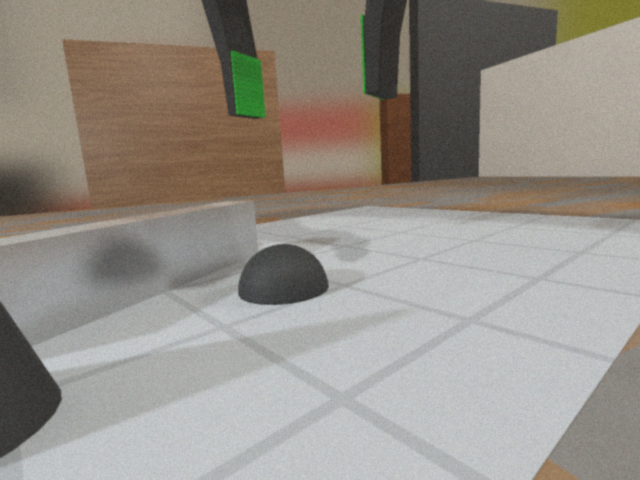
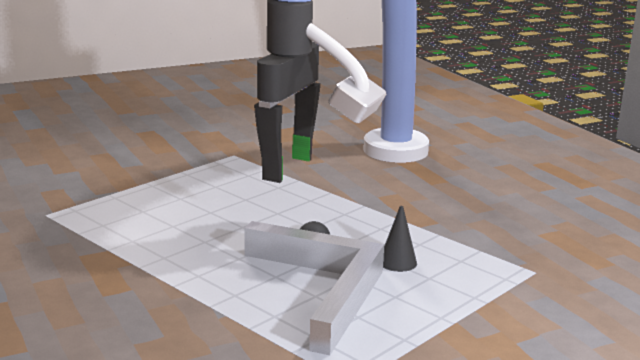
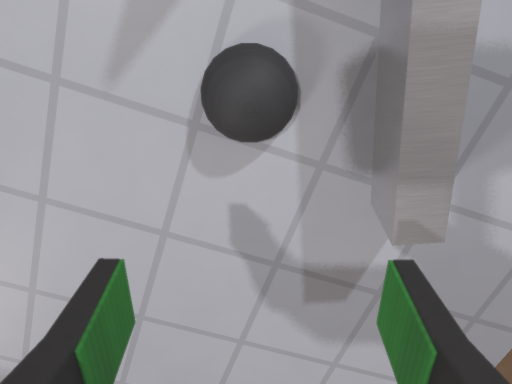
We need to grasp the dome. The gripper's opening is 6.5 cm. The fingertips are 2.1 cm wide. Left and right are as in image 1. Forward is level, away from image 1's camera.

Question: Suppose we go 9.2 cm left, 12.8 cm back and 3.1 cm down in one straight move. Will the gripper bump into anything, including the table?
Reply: No
